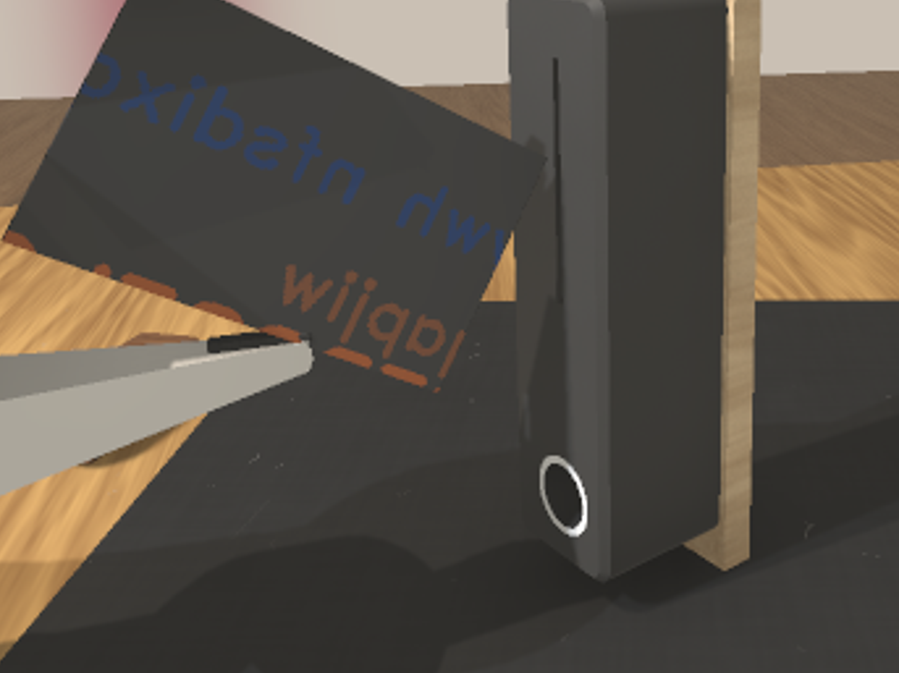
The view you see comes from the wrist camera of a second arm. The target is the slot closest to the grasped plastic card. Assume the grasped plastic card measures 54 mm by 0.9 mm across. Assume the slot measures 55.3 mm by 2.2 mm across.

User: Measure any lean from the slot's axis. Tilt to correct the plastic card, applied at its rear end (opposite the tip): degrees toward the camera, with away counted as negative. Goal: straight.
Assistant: 2°
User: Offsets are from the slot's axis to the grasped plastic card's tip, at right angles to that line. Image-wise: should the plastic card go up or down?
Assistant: Up
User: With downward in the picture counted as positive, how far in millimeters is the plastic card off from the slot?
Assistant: +15.5 mm
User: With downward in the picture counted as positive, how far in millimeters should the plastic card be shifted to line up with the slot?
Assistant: -15.5 mm
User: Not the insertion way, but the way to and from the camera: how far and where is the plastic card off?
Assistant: 5.4 mm too far from the camera
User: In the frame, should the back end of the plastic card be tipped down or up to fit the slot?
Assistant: down
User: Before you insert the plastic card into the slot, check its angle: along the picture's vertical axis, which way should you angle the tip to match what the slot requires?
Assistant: Up
